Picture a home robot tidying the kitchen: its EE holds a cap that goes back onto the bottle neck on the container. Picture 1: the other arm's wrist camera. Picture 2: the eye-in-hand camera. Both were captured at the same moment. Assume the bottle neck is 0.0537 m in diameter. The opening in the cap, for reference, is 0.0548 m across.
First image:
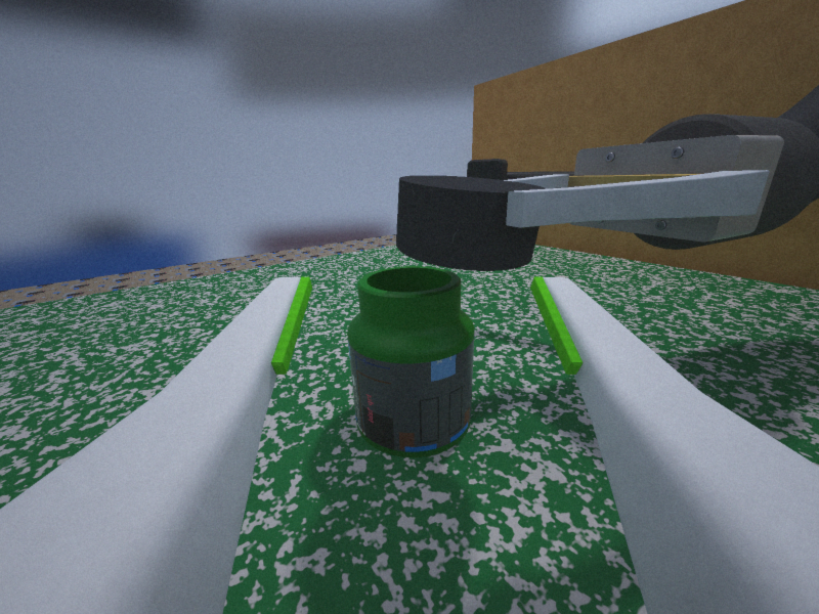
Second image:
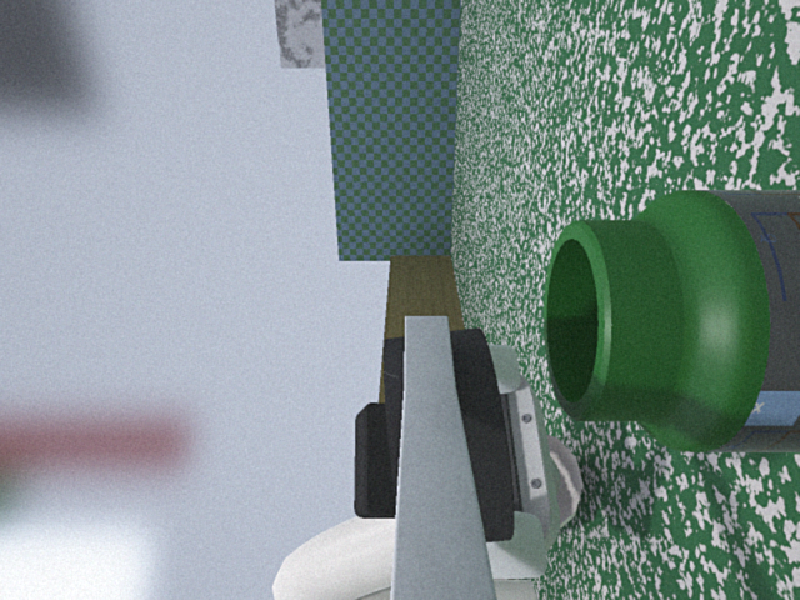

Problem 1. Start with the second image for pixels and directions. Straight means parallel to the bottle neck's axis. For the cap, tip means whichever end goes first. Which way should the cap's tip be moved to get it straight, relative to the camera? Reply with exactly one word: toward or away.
away
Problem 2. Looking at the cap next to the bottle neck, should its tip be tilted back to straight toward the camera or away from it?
Its tip should be tilted back away from the camera.
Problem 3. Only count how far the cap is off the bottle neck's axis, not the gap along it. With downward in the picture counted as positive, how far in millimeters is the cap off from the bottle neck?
+30 mm
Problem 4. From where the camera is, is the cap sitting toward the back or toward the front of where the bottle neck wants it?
back
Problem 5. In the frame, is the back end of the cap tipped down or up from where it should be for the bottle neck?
down
